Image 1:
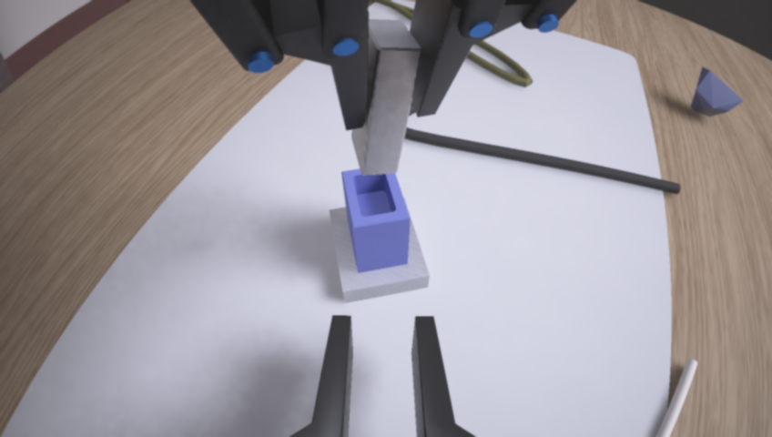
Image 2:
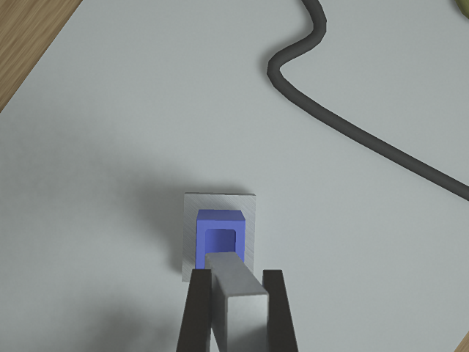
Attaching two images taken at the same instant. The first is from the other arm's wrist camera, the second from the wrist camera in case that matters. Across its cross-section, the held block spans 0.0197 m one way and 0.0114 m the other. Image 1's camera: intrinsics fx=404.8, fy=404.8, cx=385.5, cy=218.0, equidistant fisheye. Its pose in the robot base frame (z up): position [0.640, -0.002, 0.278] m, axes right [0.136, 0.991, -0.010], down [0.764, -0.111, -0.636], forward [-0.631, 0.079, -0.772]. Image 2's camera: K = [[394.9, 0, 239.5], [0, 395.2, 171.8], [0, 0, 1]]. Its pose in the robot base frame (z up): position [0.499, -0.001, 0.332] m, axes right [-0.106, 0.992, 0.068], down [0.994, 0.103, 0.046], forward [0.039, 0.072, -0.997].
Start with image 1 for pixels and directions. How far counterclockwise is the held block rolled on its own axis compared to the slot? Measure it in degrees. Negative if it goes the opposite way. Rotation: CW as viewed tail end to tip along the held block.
+1.1

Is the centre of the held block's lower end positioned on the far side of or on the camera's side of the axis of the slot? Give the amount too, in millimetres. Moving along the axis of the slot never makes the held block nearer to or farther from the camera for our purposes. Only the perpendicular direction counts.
camera's side, 4 mm

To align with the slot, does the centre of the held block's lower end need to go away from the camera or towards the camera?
away

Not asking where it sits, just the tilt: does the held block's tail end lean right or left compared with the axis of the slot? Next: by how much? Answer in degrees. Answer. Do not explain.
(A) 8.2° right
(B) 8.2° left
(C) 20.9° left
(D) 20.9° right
A

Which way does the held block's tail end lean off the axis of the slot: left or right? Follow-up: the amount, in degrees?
right, 8.2°

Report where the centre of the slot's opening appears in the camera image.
[373, 192]

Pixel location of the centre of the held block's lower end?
[373, 154]

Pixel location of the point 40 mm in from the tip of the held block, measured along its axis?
[390, 39]

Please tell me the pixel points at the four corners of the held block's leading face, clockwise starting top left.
[352, 137], [382, 136], [395, 173], [362, 175]

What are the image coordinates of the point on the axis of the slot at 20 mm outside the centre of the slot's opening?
[371, 151]

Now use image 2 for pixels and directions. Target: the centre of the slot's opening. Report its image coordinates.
[220, 254]

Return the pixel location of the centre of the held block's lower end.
[220, 279]

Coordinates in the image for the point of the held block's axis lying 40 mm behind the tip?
[245, 328]

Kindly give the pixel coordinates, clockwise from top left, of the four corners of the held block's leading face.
[206, 254], [234, 253], [233, 303], [205, 305]

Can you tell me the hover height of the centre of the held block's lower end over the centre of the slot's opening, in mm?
22 mm

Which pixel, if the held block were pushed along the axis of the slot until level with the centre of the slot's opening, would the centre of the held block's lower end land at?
[219, 262]

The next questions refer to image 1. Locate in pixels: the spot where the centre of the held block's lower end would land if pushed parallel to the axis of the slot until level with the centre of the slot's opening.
[375, 199]

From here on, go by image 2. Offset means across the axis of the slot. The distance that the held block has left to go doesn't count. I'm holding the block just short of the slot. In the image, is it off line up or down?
down

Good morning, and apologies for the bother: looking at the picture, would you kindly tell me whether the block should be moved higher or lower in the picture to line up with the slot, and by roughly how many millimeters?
Higher, by 4 mm
